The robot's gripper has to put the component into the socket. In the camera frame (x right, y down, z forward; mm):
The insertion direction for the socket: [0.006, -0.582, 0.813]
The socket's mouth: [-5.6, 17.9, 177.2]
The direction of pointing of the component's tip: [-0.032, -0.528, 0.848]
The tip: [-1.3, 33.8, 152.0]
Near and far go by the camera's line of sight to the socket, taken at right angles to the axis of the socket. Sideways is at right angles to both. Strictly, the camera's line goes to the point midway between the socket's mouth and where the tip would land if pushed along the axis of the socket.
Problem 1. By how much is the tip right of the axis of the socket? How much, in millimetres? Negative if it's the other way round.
4.5
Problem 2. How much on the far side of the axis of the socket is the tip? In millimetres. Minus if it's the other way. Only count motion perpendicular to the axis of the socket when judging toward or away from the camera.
-1.8
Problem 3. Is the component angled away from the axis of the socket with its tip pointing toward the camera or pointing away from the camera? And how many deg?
Away, 4°
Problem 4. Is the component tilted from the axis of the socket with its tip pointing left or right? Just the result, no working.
Left
